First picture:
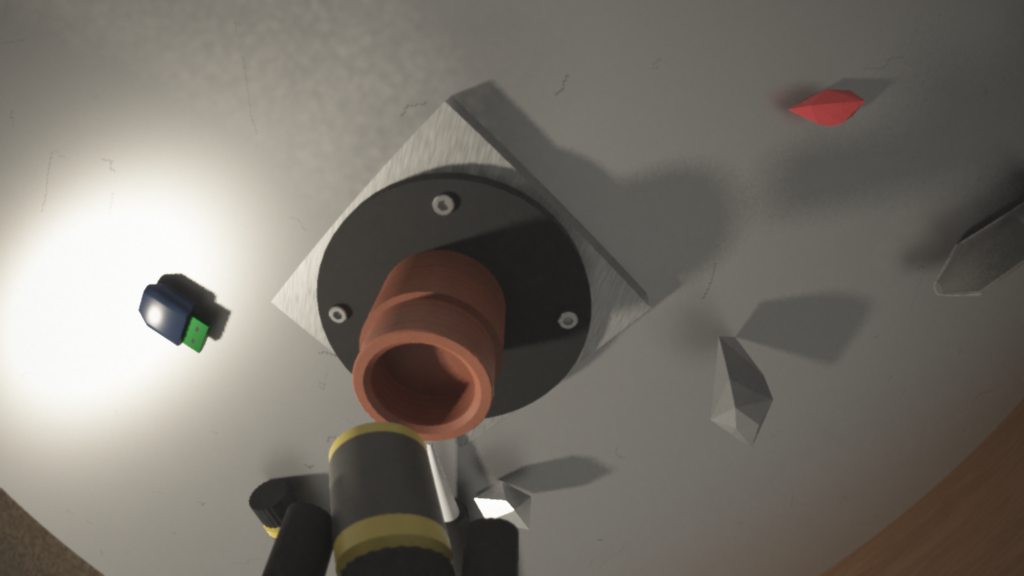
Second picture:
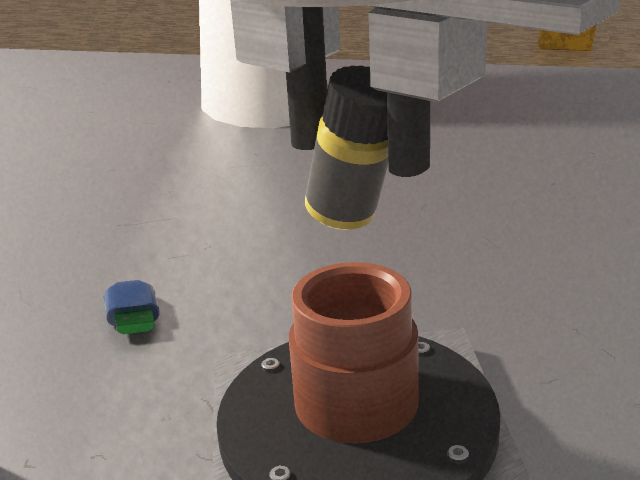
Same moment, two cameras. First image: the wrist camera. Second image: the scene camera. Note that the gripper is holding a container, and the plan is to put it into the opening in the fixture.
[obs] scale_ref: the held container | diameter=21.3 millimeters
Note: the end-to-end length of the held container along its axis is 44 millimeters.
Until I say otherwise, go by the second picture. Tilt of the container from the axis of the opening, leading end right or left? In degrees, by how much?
12 deg left

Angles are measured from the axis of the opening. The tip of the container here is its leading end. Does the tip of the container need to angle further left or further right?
Further right

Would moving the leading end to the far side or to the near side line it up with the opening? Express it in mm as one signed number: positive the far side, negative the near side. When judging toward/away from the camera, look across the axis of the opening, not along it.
-5.8

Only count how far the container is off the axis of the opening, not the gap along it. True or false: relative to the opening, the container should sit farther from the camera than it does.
False

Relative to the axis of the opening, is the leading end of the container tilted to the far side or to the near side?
Far side

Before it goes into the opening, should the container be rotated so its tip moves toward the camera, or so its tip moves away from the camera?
It should be rotated so its tip moves toward the camera.

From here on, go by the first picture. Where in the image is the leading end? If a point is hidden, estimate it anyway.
(377,451)

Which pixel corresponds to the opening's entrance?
(421,390)

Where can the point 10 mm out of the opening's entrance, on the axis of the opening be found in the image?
(414,417)

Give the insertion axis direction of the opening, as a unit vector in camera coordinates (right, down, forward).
[0.02, -0.48, 0.88]

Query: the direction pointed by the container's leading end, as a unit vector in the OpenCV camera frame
[-0.28, -0.49, 0.83]

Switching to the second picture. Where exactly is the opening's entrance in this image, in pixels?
(351,291)

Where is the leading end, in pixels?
(339,210)

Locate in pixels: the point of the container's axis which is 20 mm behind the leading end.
(351,156)

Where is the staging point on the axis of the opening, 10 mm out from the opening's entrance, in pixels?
(349,263)

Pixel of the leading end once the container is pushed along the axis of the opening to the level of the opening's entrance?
(342,282)

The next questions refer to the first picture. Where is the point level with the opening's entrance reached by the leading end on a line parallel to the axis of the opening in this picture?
(398,381)
